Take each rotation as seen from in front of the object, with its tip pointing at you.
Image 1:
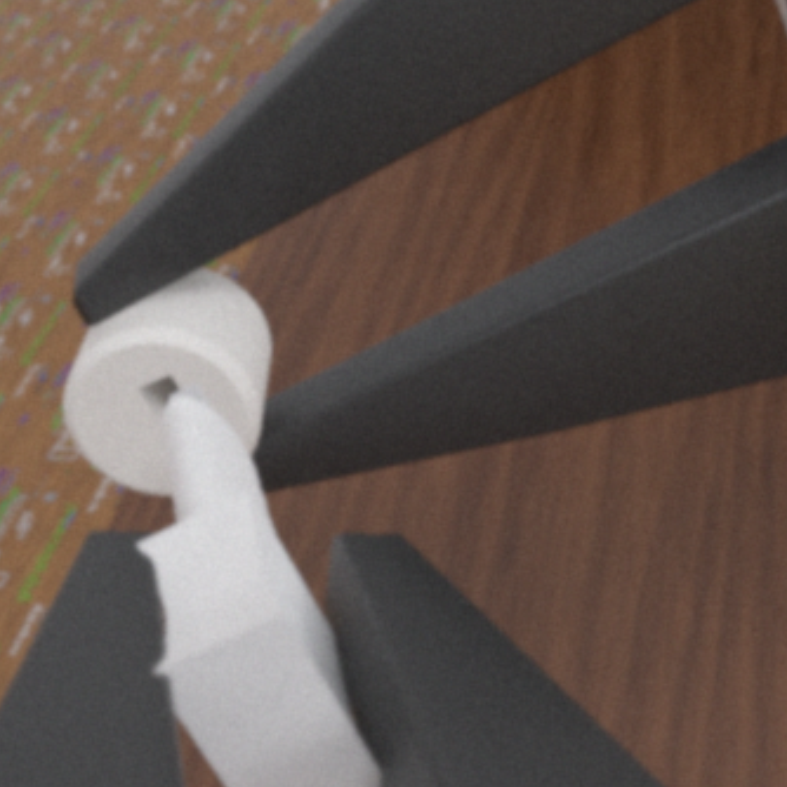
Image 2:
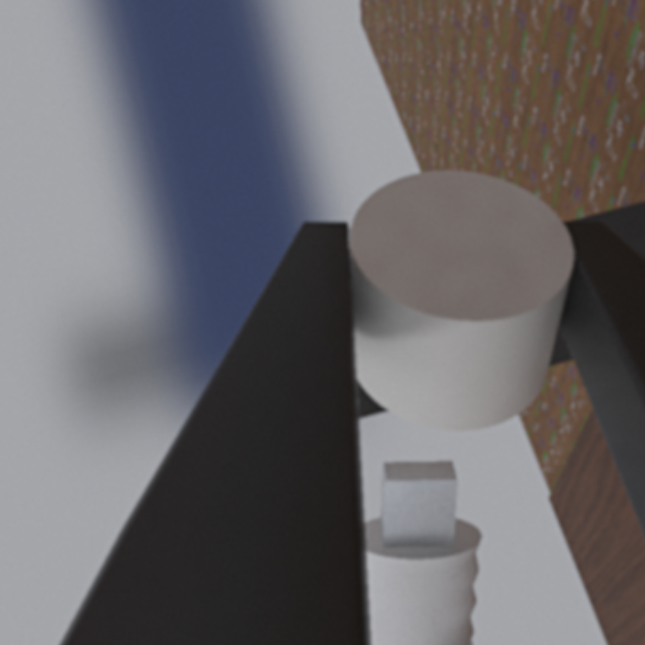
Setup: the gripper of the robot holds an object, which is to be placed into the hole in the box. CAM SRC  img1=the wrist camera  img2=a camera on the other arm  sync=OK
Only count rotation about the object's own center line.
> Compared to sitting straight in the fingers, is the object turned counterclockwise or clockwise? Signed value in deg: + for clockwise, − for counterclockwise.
31
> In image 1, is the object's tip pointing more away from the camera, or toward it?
away
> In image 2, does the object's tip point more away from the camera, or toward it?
toward
